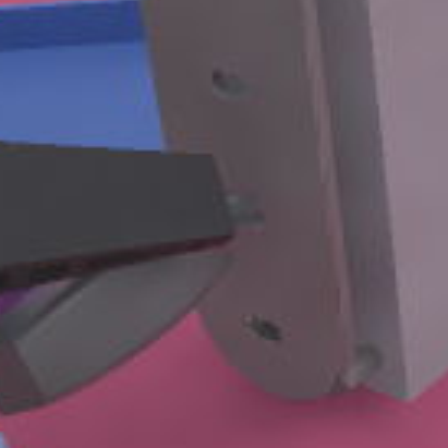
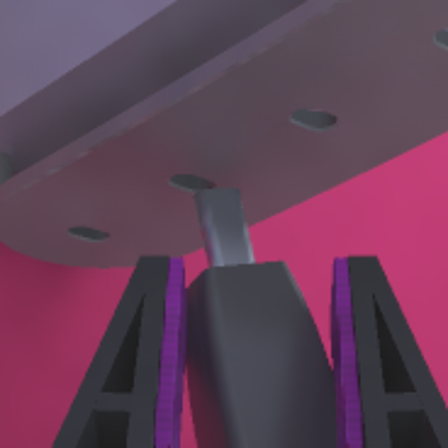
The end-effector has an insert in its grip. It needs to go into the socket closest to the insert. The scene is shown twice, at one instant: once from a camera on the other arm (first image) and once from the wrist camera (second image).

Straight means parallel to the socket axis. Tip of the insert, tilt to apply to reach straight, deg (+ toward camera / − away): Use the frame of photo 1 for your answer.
7°

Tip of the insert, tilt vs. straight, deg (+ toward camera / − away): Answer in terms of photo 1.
-7°

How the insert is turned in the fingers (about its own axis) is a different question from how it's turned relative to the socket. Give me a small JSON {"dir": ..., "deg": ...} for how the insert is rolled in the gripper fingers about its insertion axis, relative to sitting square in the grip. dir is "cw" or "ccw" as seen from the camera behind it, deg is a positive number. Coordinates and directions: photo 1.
{"dir": "cw", "deg": 20}

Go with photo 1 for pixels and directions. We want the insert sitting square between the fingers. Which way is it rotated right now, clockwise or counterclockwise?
Right now it's rotated clockwise, by 20°.

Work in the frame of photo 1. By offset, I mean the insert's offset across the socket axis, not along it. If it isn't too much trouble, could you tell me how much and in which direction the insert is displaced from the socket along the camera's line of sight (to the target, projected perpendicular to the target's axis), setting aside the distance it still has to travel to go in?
3.1 mm toward the camera

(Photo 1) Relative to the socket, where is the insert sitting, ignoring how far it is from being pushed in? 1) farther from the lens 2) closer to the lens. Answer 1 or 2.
2

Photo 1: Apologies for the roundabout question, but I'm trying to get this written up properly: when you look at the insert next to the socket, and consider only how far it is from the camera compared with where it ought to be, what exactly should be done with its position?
Move it farther from the camera

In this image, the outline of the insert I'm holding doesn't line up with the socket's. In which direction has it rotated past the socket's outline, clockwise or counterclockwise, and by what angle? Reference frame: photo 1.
Counterclockwise, 26°.

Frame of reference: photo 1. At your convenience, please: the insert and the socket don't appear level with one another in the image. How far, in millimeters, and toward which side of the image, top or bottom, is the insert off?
Toward the top, 1.4 mm

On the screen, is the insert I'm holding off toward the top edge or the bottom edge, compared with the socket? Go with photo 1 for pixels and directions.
top

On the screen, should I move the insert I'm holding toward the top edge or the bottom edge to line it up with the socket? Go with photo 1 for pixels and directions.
bottom
